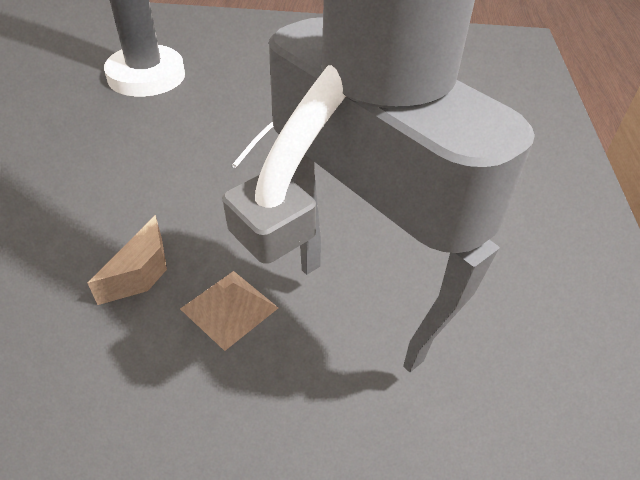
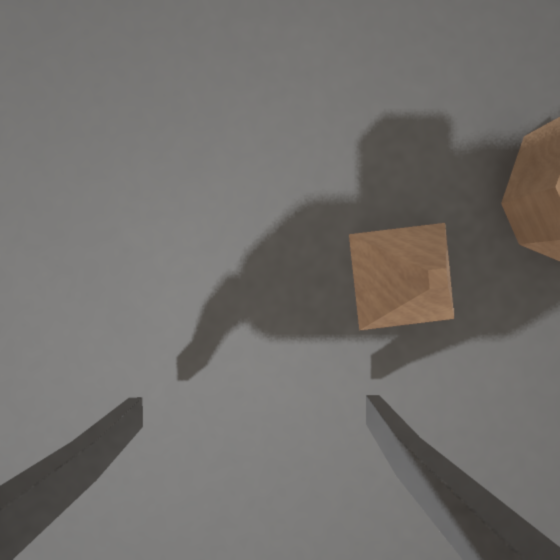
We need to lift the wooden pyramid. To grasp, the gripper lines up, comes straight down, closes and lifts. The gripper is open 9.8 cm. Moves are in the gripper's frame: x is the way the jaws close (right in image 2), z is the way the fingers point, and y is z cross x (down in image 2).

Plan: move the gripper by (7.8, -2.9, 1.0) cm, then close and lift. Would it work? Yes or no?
No

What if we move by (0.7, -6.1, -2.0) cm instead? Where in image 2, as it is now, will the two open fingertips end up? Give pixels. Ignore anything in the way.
(128, 274) and (407, 273)
